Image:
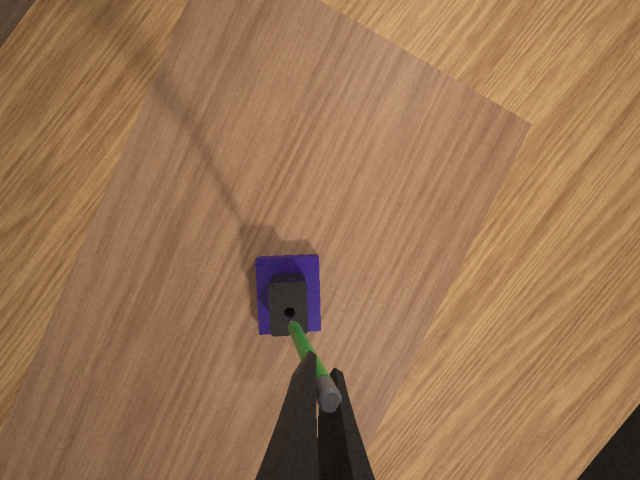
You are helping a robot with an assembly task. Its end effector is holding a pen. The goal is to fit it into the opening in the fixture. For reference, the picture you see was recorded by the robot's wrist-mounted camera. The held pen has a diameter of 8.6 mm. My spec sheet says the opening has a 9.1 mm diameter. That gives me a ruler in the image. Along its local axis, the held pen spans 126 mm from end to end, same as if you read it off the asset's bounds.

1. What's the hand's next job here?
Tilt the pen's back end 6° to the left and 9° further from the camera, pivoting on its leading end. Move the pen 1.5 mm to the left and 2.2 mm further from the camera. Then slide it straight in.

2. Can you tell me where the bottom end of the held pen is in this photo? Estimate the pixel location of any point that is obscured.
(291, 321)

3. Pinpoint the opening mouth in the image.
(289, 313)

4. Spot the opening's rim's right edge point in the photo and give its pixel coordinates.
(294, 312)

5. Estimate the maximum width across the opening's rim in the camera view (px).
10

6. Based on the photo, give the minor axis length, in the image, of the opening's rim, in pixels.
10

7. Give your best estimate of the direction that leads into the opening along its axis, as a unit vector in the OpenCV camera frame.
[-0.08, -0.09, 0.99]

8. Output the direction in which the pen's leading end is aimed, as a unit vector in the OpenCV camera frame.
[-0.19, 0.06, 0.98]

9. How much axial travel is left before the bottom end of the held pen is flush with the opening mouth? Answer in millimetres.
Can't tell exactly at this size: probably 7 to 33 mm. A closer look would settle it.

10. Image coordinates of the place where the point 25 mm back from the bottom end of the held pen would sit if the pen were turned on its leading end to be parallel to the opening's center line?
(291, 335)
